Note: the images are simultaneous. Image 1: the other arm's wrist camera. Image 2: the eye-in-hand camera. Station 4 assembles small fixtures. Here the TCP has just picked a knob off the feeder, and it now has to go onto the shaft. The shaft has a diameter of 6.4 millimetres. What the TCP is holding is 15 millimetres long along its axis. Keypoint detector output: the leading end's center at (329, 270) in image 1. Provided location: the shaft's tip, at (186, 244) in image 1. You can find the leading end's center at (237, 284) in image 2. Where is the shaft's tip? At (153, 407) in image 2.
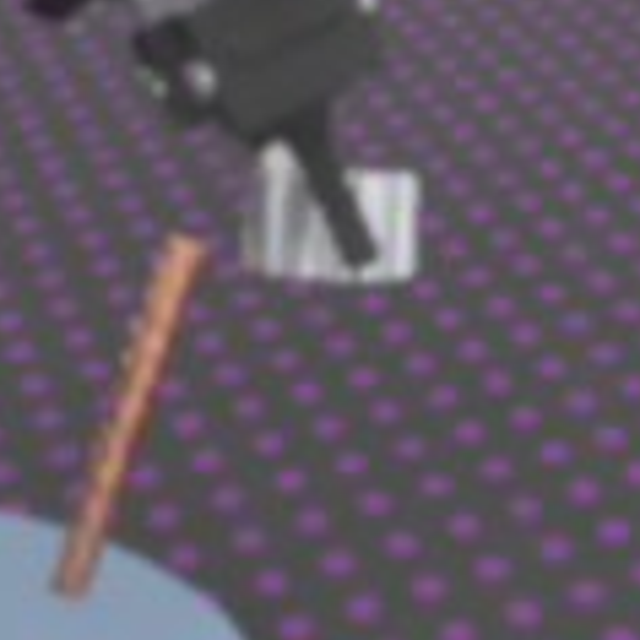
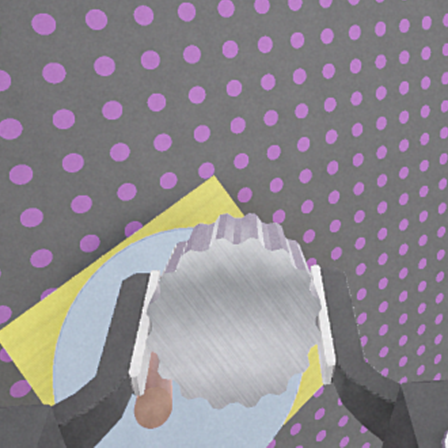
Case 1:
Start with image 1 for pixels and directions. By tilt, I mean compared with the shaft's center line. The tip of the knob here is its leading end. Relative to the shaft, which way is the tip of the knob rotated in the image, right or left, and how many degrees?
Right, 18 degrees
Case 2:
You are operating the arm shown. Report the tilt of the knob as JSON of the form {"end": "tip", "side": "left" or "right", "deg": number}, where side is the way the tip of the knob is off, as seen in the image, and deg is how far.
{"end": "tip", "side": "right", "deg": 18}
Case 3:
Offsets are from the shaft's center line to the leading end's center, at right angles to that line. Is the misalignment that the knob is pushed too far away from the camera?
No
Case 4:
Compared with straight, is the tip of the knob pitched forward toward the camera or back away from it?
The tip is pitched forward toward the camera.
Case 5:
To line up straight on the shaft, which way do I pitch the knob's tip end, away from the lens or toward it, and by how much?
Away from the lens, 5°
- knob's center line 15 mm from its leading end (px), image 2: (235, 323)
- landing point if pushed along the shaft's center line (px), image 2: (233, 281)
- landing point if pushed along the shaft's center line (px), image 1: (316, 304)
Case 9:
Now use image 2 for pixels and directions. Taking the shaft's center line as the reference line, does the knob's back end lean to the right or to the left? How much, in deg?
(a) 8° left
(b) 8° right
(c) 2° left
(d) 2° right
a
